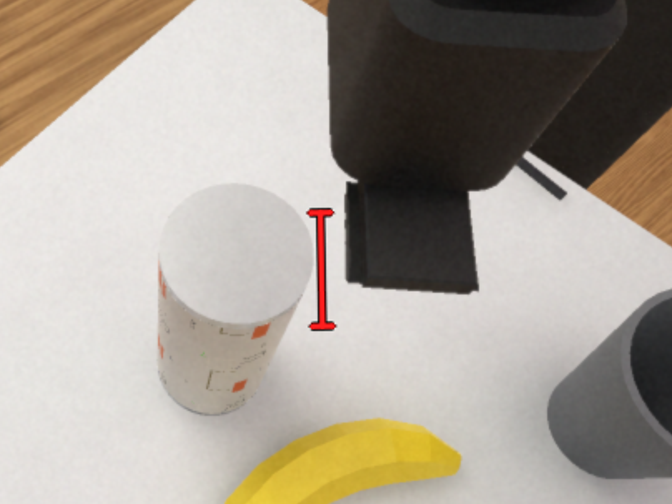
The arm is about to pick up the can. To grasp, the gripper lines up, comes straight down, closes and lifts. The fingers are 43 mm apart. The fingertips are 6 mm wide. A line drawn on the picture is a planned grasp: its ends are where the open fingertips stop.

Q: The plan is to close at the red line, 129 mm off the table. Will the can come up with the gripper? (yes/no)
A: no
